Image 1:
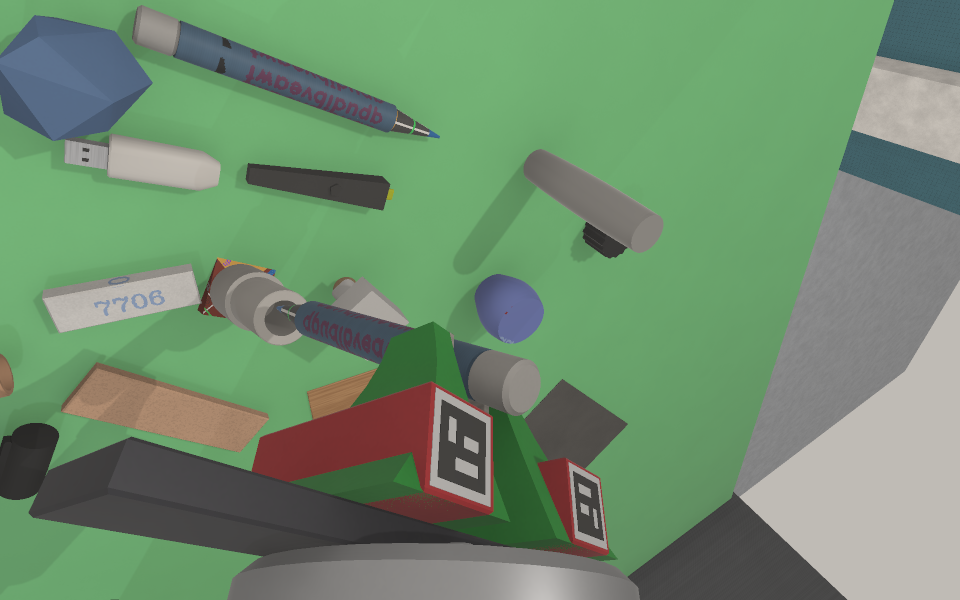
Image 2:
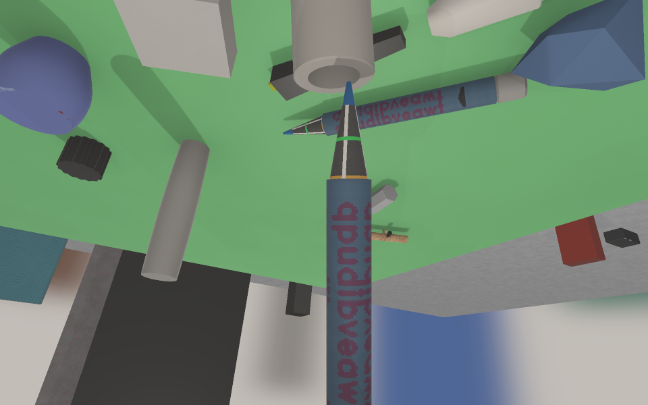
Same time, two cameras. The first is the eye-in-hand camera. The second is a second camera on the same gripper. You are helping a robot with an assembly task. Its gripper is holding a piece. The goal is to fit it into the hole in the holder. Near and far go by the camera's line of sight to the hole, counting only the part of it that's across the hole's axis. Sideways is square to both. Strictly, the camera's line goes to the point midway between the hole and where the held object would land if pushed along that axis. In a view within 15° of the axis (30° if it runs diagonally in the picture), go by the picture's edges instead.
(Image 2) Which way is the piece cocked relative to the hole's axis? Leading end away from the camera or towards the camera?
Towards
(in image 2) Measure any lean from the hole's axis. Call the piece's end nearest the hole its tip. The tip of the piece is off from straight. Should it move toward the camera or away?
away
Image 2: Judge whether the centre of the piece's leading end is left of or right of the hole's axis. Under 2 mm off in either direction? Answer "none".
Right
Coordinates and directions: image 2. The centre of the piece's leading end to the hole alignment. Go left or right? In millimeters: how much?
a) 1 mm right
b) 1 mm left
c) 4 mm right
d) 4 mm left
d
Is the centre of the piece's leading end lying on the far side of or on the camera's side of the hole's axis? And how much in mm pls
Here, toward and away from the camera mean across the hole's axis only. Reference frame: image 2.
3 mm to the far side
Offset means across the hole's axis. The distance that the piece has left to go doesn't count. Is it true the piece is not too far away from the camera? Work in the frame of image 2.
No
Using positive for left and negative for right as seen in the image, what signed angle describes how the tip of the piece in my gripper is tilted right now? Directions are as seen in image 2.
-3°
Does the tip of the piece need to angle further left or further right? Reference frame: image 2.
Further left
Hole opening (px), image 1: (283, 318)
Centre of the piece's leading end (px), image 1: (278, 307)
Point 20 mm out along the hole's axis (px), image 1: (303, 330)
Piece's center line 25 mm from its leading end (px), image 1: (310, 318)
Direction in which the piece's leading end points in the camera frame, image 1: [-0.70, -0.13, 0.70]
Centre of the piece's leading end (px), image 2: (348, 82)
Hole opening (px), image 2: (334, 77)
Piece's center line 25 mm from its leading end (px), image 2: (348, 175)
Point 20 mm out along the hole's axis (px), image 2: (337, 152)
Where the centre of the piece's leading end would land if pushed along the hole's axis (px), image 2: (348, 81)
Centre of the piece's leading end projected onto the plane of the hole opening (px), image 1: (277, 307)
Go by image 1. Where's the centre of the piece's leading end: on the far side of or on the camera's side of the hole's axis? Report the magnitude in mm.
4 mm to the camera's side
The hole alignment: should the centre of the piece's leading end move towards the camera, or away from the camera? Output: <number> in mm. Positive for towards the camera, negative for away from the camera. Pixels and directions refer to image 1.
-4
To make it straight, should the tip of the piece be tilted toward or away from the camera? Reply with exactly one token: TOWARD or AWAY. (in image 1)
AWAY
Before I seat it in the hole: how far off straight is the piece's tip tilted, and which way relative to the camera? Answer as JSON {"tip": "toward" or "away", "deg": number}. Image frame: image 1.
{"tip": "toward", "deg": 2}
